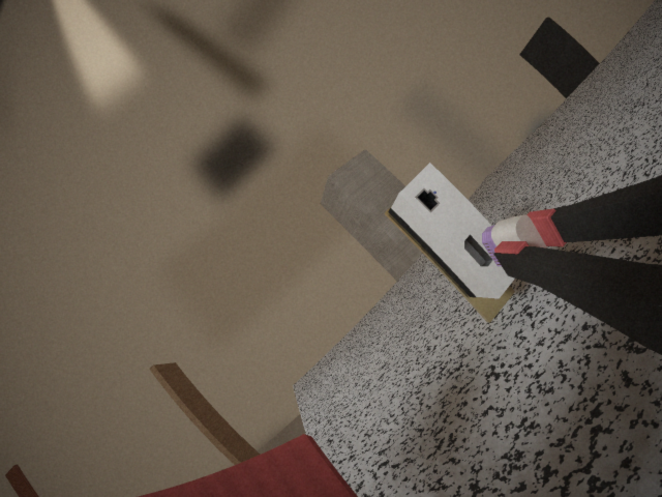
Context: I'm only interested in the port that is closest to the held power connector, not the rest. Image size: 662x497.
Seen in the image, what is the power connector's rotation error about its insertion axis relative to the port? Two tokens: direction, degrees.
clockwise 4
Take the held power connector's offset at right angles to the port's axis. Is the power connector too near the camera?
Yes
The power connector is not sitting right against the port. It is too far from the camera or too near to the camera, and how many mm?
Too near to the camera, by 6.1 mm.
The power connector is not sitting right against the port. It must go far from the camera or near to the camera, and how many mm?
Far from the camera, by 6.1 mm.
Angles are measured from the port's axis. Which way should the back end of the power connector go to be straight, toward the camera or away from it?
Toward the camera, by 13°.
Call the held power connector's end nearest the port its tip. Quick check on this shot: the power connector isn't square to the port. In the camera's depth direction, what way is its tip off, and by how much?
Toward the camera, 13°
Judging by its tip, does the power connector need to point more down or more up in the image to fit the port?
down
